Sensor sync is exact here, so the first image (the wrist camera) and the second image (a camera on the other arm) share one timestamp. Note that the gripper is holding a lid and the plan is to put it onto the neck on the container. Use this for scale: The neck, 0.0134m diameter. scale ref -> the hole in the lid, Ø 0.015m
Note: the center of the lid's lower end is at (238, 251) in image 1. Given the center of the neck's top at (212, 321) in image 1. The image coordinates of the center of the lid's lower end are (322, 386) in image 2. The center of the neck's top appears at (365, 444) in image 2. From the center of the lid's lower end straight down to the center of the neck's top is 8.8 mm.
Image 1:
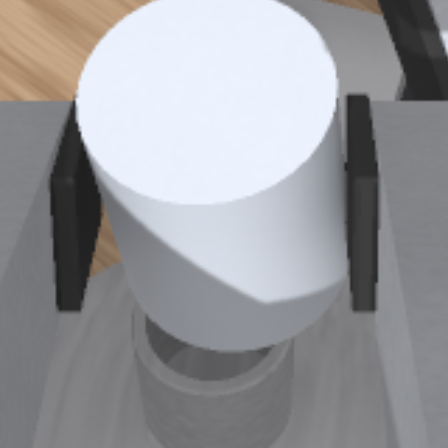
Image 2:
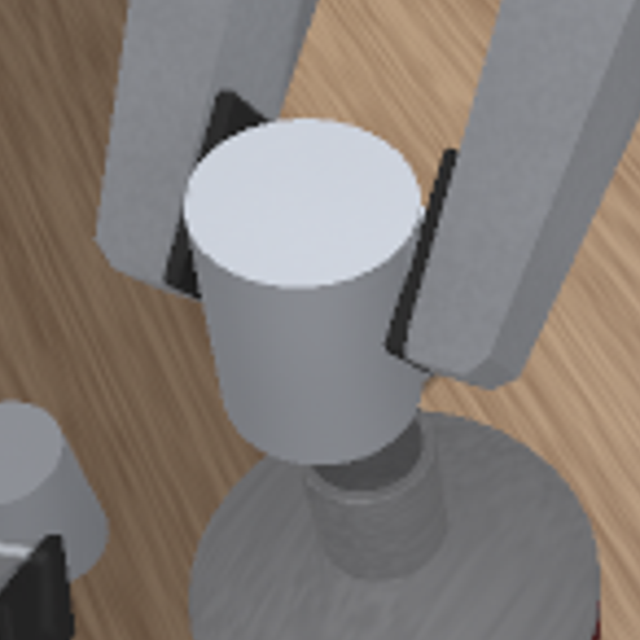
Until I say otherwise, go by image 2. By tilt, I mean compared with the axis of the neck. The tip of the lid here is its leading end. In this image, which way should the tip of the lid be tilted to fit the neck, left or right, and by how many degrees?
Right, 5 degrees
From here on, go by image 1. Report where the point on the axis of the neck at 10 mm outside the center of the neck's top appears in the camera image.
(208, 257)
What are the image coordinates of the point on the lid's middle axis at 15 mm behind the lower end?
(217, 146)
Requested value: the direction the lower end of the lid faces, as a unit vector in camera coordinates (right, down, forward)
[0.08, 0.52, 0.85]
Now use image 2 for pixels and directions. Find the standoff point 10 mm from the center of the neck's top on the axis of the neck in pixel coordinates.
(350, 374)
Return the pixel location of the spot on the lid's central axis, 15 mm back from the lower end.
(309, 264)
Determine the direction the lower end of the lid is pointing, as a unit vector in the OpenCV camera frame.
[-0.04, 0.50, 0.87]
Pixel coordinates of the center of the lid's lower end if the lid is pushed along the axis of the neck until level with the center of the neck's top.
(337, 447)
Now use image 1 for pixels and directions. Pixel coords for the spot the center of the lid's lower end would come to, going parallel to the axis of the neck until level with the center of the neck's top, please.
(240, 307)
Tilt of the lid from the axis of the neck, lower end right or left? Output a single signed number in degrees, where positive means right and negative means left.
5
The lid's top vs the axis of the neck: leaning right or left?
left
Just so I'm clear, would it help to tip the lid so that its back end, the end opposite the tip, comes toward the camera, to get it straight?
No
